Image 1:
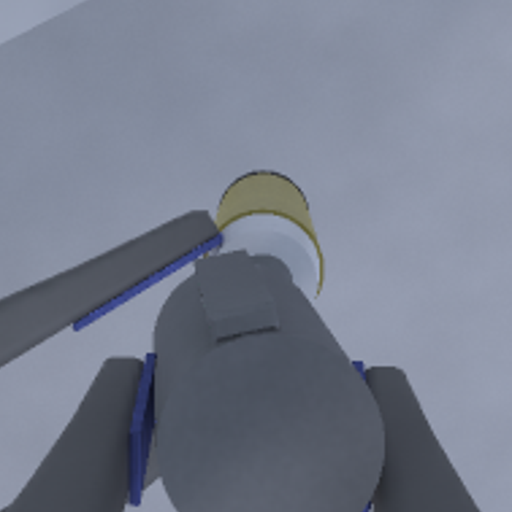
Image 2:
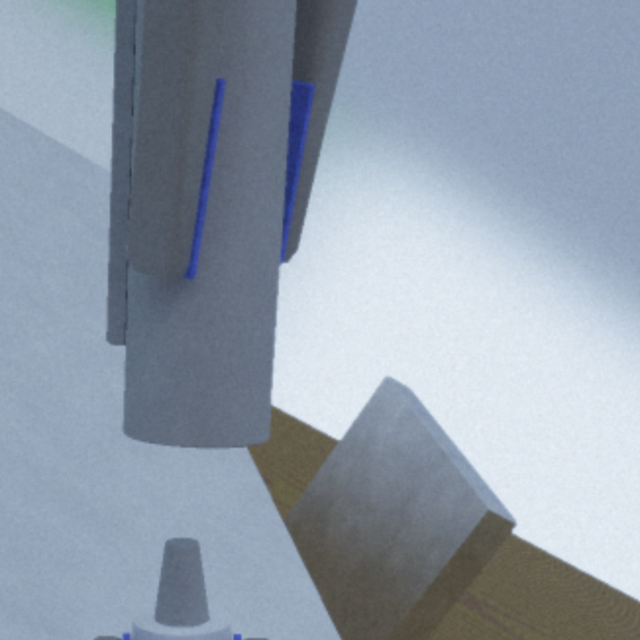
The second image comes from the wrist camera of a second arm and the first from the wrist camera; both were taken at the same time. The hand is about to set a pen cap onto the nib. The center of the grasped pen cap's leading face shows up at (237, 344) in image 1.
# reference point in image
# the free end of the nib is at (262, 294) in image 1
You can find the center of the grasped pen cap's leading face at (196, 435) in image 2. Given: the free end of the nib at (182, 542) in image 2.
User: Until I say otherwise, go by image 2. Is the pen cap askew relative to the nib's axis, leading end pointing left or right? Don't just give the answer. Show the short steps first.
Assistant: Leading end at (196, 435)
20 mm back along its center line: (203, 276)
If it were straight, that would be at (197, 276)
The difference has a component of 6.6 px right
At about 8.08 px/mm, that's 6.6 / 8.08 = 0.8 mm
Its back end leans asin(0.8 / 20) = 2° that way, so its leading end points left
Answer: left

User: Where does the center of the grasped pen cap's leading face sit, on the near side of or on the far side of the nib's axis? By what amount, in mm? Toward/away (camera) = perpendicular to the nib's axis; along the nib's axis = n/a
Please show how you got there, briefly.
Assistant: Leading end at (196, 435), nib at (182, 542)
Gap along the axis ≈ 15.6 mm
Pushed straight on, it lands at (195, 552)
Its miss has a component of 9.6 px to the near side
Scale that way ≈ 2.19 px/mm
Offset = 9.6 / 2.19 = 4.4 mm
Answer: near side, 4.4 mm

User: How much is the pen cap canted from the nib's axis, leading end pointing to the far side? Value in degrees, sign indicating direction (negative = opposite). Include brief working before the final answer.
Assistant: If it were straight, the pen cap would be seen about 78° from end-on
It's seen about 81° from end-on
Its back end leans 81 - 78 = 3° to the far side, so its leading end points to the near side
Answer: -3
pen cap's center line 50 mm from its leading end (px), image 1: (267, 435)
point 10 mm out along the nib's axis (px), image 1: (262, 305)
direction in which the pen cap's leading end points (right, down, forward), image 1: [-0.04, -0.13, 0.99]
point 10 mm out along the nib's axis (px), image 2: (182, 470)
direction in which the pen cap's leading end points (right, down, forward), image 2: [-0.04, 0.96, 0.27]
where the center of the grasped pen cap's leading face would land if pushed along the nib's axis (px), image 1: (239, 325)

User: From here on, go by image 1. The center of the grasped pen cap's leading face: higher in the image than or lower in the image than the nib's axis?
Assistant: lower

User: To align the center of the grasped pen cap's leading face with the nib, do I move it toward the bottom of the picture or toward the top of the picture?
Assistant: up
